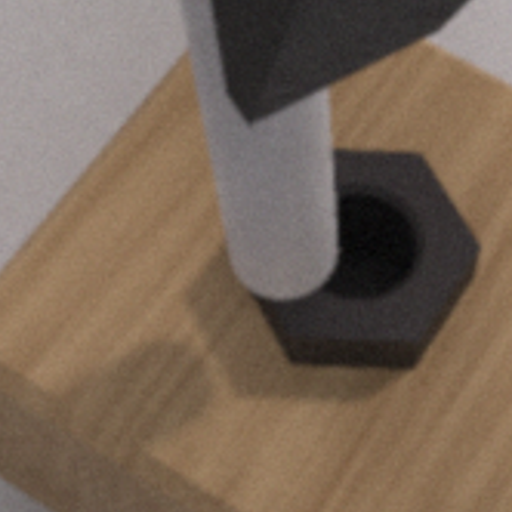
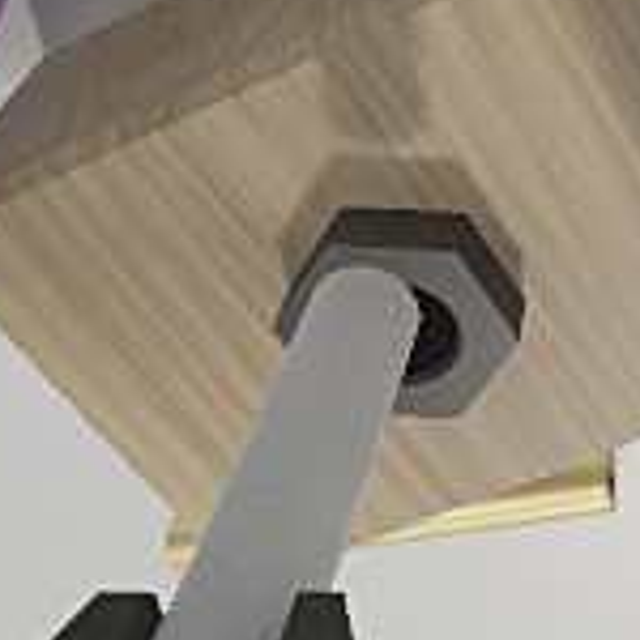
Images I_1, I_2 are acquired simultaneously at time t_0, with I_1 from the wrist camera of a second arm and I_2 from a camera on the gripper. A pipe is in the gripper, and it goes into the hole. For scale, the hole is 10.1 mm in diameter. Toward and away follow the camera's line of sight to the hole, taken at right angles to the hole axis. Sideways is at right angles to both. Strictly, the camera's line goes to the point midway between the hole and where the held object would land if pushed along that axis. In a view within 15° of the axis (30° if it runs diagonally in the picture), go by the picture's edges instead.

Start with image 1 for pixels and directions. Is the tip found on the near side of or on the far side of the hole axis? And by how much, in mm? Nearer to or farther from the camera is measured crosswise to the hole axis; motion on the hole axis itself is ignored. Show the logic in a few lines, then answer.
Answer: Image 1: tip at (283, 249), hole at (358, 241)
Image 2: tip at (365, 312), hole at (396, 335)
Let g be the gap along the axis, d the offset away from image 1's camera, and s the offset to the right in image 1
s ≈ -6.2 mm
In image 1 it looks -1.1 mm out along the axis: 0.47 g + 0.88 d + 0.04 s = -1.1
In image 2 it looks -1.2 mm out along the axis: 0.64 g + 0.19 d + 0.75 s = -1.2
Solving: g = 6.7 mm, d = -4.6 mm
So: 4.6 mm to the near side
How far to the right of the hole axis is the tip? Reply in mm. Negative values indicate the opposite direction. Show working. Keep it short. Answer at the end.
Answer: Tip at (283, 249), hole at (358, 241)
Gap along the axis ≈ 6.6 mm
Pushed straight in, it lands at (284, 286)
Its miss has a component of 72.8 px left
Scale that way ≈ 11.83 px/mm
Offset = 72.8 / 11.83 = 6.2 mm
So: -6.2
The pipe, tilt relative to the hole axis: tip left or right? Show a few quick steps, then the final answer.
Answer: Tip at (283, 249)
20 mm back along its center line: (268, 127)
If it were straight, that would be at (280, 115)
The difference has a component of 12.3 px left
At about 14.54 px/mm, that's 12.3 / 14.54 = 0.8 mm
Its rear end leans asin(0.8 / 20) = 2° that way, so its tip points right
So: right
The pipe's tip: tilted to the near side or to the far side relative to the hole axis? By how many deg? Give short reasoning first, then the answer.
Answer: If it were straight, the pipe would be seen about 28° from end-on
It's seen about 25° from end-on
Its rear end leans 28 - 25 = 3° to the near side, so its tip points to the far side
So: 3° to the far side
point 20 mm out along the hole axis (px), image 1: (366, 115)
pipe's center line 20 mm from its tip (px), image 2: (299, 479)
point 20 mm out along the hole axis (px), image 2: (348, 503)
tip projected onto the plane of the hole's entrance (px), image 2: (381, 263)
